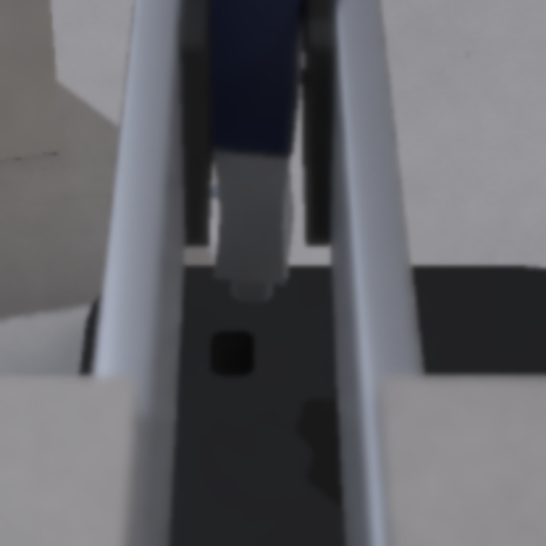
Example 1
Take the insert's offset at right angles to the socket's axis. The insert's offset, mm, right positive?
2 mm
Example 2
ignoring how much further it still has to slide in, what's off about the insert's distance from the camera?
it's too close
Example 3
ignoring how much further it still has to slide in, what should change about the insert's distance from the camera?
make it farther
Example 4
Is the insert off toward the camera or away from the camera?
toward the camera
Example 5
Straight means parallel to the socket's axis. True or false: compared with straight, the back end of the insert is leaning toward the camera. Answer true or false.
true
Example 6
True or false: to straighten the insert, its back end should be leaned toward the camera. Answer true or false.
false
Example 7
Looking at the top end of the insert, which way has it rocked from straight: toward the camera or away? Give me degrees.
Toward the camera, 10.5°
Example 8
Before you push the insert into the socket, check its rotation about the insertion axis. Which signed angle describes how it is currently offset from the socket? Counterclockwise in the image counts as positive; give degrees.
-6.0°
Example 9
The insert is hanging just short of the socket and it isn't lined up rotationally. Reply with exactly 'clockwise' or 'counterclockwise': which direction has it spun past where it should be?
clockwise
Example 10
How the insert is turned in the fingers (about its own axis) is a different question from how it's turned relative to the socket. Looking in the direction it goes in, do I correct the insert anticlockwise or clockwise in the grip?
anticlockwise
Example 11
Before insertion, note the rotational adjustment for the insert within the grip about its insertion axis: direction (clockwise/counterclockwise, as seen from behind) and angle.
Counterclockwise, 6.1°
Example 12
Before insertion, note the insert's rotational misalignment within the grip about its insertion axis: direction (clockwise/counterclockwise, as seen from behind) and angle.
Clockwise, 6.1°
